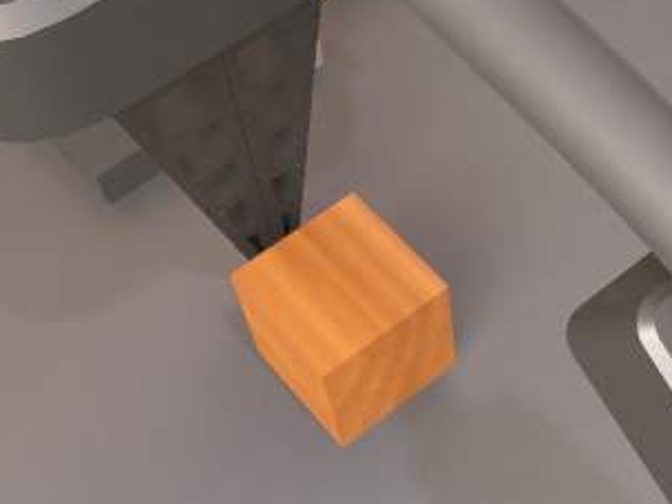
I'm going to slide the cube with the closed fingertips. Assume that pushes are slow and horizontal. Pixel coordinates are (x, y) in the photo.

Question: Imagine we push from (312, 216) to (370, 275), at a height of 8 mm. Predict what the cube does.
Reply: It slides, and turns clockwise by about 5° (seen from above).
